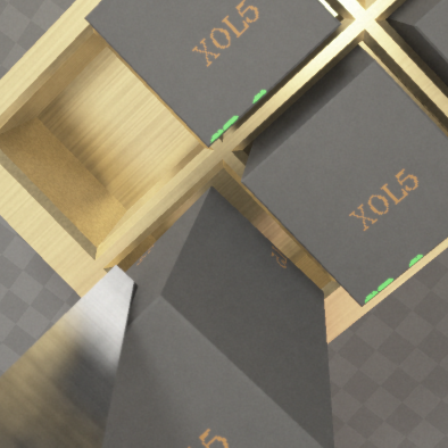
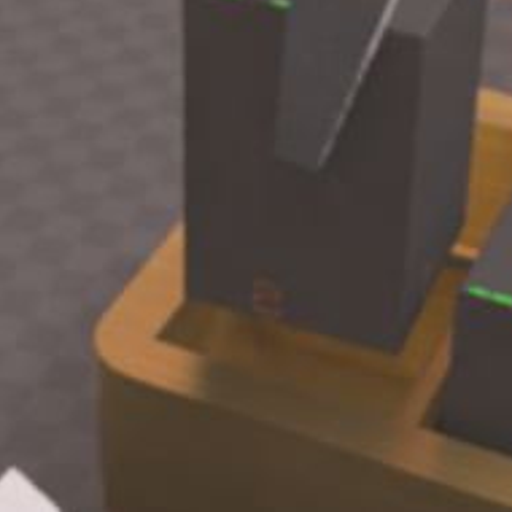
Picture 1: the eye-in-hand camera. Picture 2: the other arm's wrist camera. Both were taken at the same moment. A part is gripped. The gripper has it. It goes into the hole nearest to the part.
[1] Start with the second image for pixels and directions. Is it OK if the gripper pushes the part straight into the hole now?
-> No. Turn the part 3 degrees clockwise, as seen from its back end. Then slide it straight in.

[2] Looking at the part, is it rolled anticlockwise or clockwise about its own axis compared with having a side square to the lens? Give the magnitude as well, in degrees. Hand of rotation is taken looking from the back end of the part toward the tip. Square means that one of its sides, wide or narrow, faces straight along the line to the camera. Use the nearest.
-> 18 degrees clockwise
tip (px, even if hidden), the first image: (215, 288)
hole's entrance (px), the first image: (220, 276)
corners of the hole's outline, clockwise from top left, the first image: (112, 269), (222, 169), (331, 283), (218, 377)
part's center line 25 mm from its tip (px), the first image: (200, 337)
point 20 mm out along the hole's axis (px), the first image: (210, 311)
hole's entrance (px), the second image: (325, 299)
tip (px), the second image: (328, 262)
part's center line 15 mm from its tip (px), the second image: (332, 193)
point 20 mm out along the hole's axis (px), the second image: (330, 210)
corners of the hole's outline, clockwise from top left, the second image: (268, 205), (473, 266), (391, 409), (168, 335)
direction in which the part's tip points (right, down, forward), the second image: [-0.03, 0.85, 0.53]
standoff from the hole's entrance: 8 mm
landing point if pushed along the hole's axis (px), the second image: (326, 298)
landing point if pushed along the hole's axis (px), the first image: (219, 275)

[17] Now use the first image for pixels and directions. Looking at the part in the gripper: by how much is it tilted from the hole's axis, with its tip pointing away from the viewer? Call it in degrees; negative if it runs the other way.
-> 0
